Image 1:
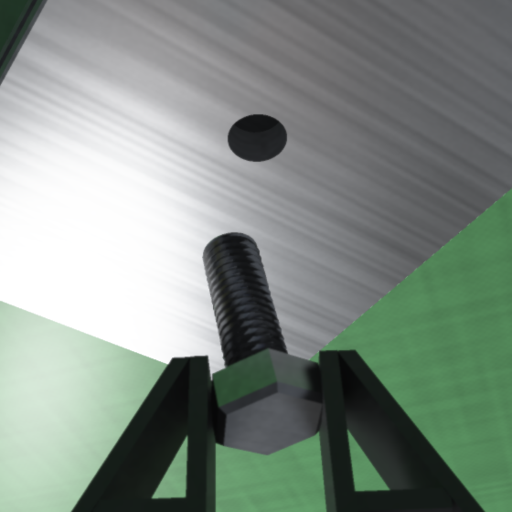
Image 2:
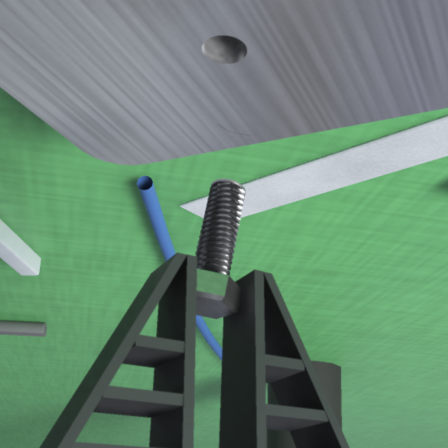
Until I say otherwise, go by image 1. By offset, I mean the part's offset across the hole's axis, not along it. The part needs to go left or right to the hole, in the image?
Right
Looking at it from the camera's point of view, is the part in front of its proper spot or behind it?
front
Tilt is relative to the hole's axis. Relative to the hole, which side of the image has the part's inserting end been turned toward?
Left
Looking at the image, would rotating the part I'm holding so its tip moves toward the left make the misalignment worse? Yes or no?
Yes
